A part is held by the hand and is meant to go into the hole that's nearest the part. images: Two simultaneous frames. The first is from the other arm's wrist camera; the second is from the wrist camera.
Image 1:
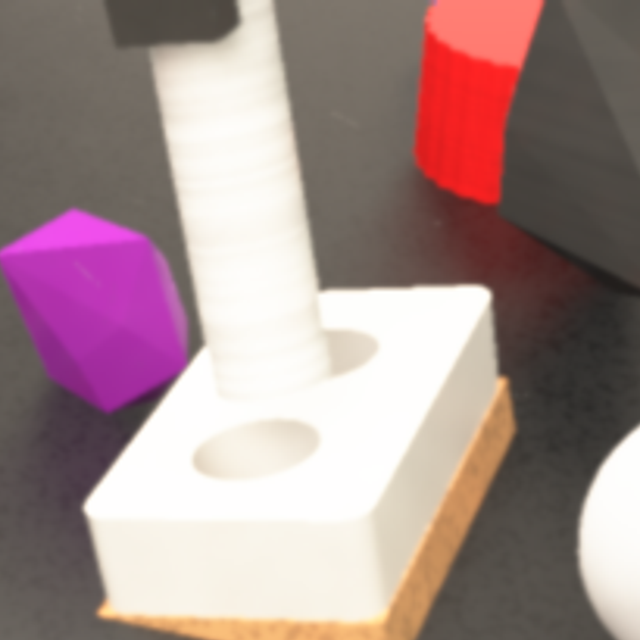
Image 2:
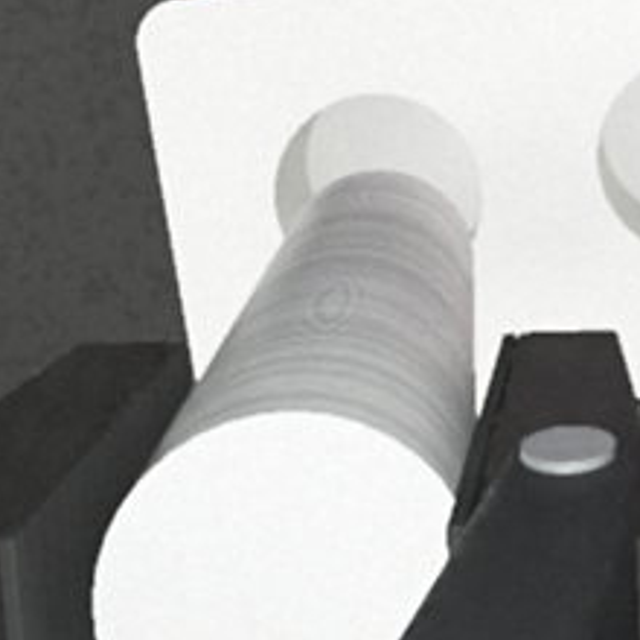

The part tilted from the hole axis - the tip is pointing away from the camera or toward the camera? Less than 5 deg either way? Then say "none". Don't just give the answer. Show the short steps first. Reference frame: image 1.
If it were straight, the part would be seen about 66° from end-on
It's seen about 73° from end-on
Its back end leans 73 - 66 = 7° away from the camera, so its tip points toward the camera
Final answer: Toward
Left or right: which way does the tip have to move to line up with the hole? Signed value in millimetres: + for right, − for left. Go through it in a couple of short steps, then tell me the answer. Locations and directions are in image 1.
Tip at [273, 383], hole at [256, 449]
Gap along the axis ≈ 11.0 mm
Pushed straight in, it lands at [283, 445]
Its miss has a component of 28.0 px right
Scale that way ≈ 6.06 px/mm
Offset = 28.0 / 6.06 = 4.6 mm
Final answer: -4.6
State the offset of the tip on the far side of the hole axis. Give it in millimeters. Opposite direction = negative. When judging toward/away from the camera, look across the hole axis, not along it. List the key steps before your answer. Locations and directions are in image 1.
Image 1: tip at [273, 383], hole at [256, 449]
Image 2: tip at [379, 264], hole at [378, 196]
Let g be the gap along the axis, d the offset away from image 1's camera, and s the offset to the right in image 1
s ≈ 4.6 mm
In image 1 it looks 9.7 mm out along the axis: 0.9 g + 0.44 d = 9.7
In image 2 it looks 5.3 mm out along the axis: 0.28 g - 0.88 d + 0.38 s = 5.3
Solving: g = 11.0 mm, d = -0.5 mm
Final answer: -0.5
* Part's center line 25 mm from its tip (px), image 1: [245, 226]
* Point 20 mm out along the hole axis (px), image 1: [235, 335]
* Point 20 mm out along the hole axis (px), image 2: [342, 246]
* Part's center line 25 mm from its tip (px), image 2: [363, 324]
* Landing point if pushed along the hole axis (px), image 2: [397, 235]
